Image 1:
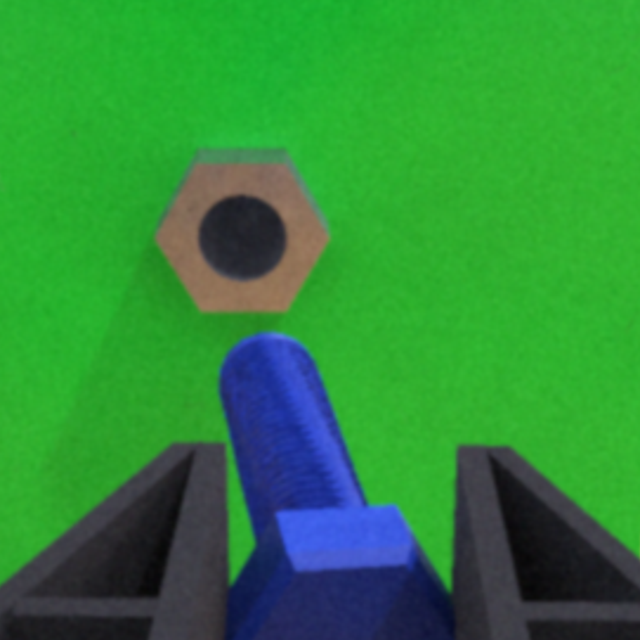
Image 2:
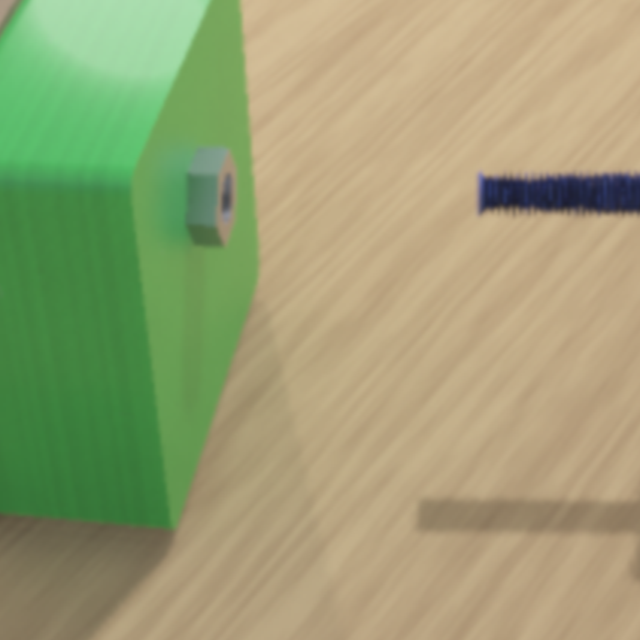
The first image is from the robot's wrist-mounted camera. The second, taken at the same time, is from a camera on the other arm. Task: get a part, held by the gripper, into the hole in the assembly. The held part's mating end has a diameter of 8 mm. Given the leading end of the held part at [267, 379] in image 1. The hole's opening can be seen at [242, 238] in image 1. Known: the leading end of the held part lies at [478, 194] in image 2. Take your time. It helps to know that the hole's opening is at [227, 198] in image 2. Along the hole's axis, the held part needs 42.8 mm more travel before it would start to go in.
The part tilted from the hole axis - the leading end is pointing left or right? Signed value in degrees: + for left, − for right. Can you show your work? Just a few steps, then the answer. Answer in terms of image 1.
Leading end at [267, 379]
30 mm back along its center line: [320, 552]
If it were straight, that would be at [269, 550]
The difference has a component of 51.4 px right
At about 15.67 px/mm, that's 51.4 / 15.67 = 3.3 mm
Its back end leans asin(3.3 / 30) = 6° that way, so its leading end points left
Answer: 6
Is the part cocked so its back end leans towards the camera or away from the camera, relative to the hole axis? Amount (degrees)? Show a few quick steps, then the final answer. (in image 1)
Leading end at [267, 379]
30 mm back along its center line: [320, 552]
If it were straight, that would be at [269, 550]
The difference has a component of 2.7 px away from the camera
At about 14.08 px/mm, that's 2.7 / 14.08 = 0.2 mm
Its back end leans asin(0.2 / 30) = 0° that way
Answer: 0 degrees
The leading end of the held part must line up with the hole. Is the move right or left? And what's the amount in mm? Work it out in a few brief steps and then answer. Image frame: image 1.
Leading end at [267, 379], hole at [242, 238]
Gap along the axis ≈ 42.8 mm
Pushed straight in, it lands at [266, 220]
Its miss has a component of 23.6 px right
Scale that way ≈ 10.2 px/mm
Offset = 23.6 / 10.2 = 2.3 mm
Answer: Left, 2.3 mm
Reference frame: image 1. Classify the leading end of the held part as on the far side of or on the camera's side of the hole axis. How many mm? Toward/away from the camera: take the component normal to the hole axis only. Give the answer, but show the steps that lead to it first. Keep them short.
Image 1: leading end at [267, 379], hole at [242, 238]
Image 2: leading end at [478, 194], hole at [227, 198]
Let g be the gap along the axis, d the offset away from image 1's camera, and s the offset to the right in image 1
s ≈ 2.3 mm
In image 1 it looks 10.6 mm out along the axis: 0.29 g + 0.96 d - 0.02 s = 10.6
In image 2 it looks 42.0 mm out along the axis: 0.98 g + 0.11 d + 0.18 s = 42.0
Solving: g = 42.6 mm, d = -1.8 mm
Answer: Camera's side, 1.8 mm
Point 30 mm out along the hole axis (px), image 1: [239, 344]
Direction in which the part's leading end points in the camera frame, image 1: [-0.17, -0.47, 0.87]
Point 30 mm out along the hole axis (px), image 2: [400, 207]
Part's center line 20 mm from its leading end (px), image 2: [599, 193]
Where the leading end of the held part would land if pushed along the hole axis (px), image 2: [229, 181]
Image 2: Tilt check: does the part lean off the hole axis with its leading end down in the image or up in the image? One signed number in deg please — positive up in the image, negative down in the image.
-3
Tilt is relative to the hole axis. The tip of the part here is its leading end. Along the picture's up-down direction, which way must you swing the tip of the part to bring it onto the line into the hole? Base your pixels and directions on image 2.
Upward
